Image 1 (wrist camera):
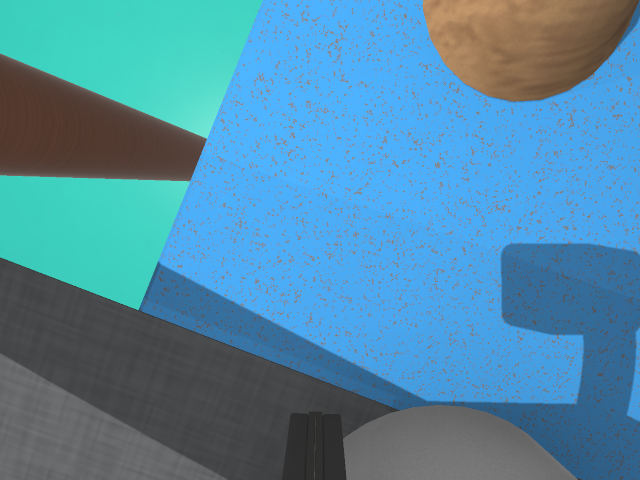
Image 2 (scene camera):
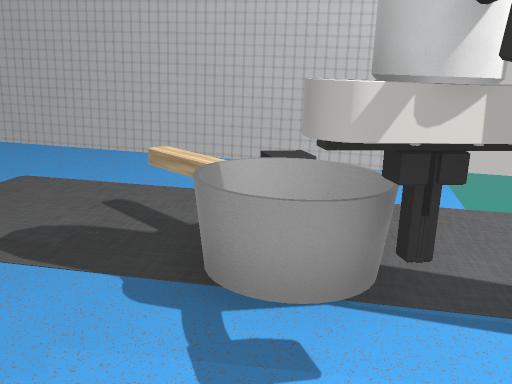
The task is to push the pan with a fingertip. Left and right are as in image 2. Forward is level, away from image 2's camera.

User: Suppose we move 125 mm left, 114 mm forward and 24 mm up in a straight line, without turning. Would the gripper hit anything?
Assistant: Yes.
